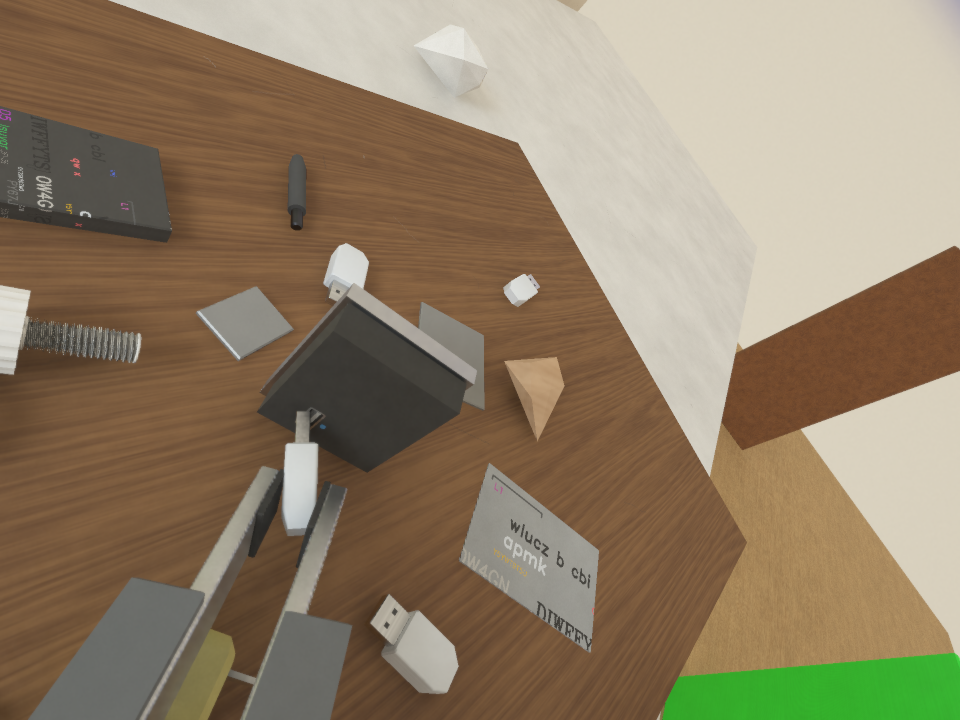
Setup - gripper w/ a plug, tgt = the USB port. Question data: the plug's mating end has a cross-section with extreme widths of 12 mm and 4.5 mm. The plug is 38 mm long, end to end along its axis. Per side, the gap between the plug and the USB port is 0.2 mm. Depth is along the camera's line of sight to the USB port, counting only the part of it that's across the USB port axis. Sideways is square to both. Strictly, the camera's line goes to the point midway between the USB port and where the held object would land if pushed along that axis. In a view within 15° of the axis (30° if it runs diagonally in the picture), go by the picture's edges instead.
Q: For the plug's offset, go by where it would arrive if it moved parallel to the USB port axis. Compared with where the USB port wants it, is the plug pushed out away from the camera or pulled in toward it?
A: Pulled in
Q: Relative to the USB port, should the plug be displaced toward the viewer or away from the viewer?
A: Away from the viewer
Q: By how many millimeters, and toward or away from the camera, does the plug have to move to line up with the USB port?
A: 1.7 mm away from the camera.
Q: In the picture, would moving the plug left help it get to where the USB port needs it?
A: No
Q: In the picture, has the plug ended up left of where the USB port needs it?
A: Yes
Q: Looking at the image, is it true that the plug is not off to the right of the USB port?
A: Yes
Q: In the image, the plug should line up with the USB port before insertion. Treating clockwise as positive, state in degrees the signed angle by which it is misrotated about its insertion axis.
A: -22°
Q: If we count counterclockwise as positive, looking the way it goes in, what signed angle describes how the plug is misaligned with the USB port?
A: 22°
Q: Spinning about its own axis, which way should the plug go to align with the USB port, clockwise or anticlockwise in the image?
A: It should go clockwise.
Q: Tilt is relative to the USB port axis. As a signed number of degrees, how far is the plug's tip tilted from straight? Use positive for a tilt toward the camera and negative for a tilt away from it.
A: +6°
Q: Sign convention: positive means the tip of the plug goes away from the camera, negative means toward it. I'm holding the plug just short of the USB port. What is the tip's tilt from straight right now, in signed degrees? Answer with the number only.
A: -6
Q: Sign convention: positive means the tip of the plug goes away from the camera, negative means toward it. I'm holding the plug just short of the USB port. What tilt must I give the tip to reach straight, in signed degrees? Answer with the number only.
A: 6
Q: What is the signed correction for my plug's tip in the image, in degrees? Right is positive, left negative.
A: 22°
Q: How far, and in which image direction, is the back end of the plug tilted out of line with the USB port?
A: 22° to the right
